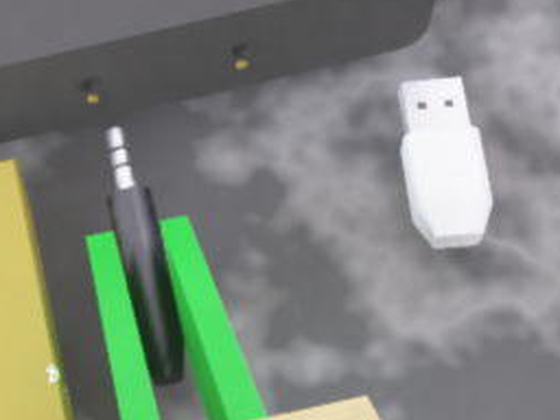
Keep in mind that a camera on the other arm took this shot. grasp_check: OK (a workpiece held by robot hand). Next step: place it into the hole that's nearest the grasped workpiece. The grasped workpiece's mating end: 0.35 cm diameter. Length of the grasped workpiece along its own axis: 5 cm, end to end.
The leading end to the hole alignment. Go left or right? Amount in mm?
2 mm left
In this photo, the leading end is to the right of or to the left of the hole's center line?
right
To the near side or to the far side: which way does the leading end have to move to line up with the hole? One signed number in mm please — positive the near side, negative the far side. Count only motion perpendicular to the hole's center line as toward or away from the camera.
4
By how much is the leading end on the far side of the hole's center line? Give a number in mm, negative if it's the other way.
4
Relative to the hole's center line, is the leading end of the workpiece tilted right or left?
right
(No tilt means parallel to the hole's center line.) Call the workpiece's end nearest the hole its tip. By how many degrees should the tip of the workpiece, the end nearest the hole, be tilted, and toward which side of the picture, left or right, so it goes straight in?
2° to the left
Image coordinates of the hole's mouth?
[90, 85]
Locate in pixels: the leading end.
[114, 130]
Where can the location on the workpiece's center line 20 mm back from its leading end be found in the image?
[135, 226]
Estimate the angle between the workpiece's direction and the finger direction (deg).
44
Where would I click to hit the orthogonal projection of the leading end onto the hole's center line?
[100, 124]
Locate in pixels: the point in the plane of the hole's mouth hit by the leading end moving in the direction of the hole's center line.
[104, 92]
